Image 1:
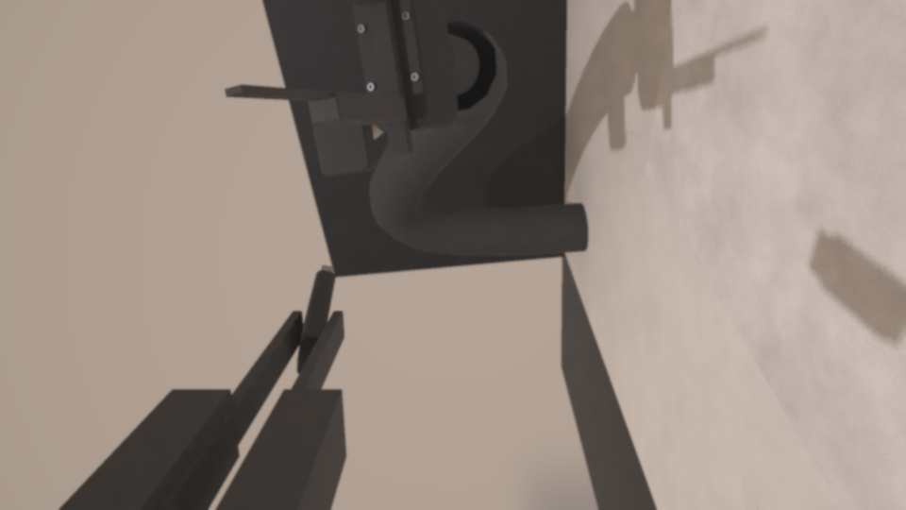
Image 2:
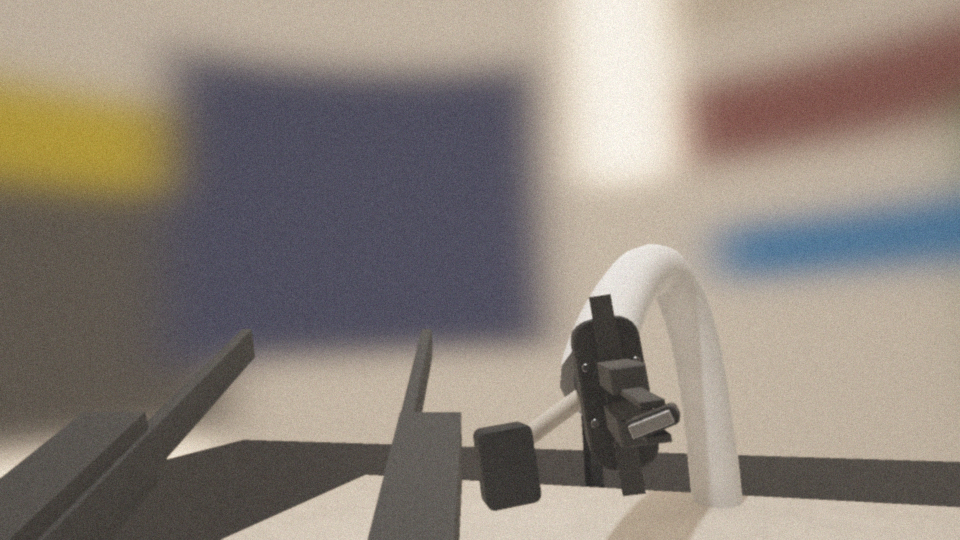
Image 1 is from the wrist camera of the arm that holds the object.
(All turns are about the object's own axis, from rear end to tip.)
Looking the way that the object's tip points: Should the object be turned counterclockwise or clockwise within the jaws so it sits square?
counterclockwise
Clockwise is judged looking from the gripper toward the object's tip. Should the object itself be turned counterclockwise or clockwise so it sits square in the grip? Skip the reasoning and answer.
counterclockwise
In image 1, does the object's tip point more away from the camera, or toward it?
away
